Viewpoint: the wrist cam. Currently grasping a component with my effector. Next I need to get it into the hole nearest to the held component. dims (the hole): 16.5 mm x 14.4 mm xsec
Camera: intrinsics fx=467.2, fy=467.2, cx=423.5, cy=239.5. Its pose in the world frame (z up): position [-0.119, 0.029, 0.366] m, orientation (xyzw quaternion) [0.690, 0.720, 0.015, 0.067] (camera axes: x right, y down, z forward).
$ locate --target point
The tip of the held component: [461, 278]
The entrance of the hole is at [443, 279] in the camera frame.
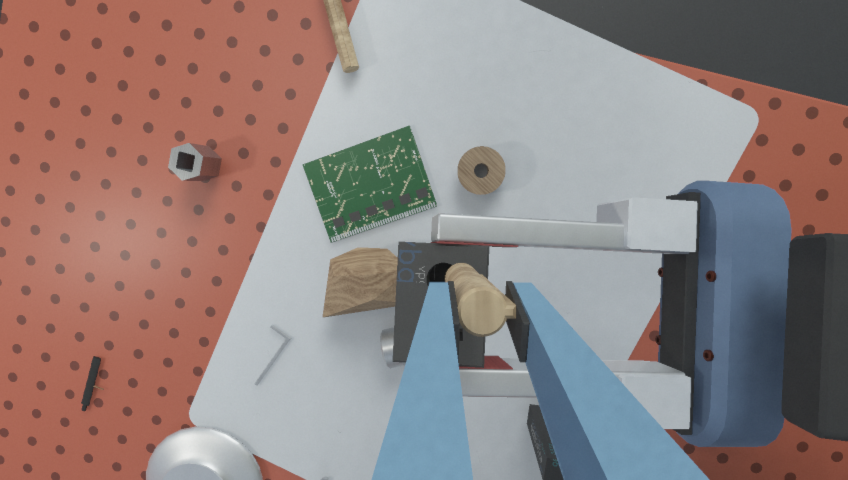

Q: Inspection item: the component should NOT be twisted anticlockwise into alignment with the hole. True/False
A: True

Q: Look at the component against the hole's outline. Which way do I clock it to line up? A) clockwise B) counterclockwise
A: A

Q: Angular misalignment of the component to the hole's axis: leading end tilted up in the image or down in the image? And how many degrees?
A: Up, 3.8 degrees

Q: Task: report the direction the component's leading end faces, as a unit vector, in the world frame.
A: [0.08, -0.07, -0.99]

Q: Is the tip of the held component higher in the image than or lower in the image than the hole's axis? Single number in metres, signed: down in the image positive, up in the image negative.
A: -0.0011

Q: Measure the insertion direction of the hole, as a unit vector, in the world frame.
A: [0.14, 0.00, -0.99]

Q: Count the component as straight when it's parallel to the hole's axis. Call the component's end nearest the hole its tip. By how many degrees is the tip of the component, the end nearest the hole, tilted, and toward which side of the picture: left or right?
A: 3.9° to the left

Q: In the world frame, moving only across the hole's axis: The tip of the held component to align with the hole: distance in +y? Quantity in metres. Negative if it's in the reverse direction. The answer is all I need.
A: -0.0072

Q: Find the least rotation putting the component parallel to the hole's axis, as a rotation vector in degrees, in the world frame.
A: [4, -4, 1]
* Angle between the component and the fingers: 17.0 degrees
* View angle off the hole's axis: 3.7 degrees
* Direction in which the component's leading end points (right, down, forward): [0.00, -0.04, 1.00]

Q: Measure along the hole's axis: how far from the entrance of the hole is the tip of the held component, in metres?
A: Unclear when looking along the axis: roughly 0.0060 to 0.0270 m. A side view would help.
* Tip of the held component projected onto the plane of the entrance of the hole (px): [460, 277]
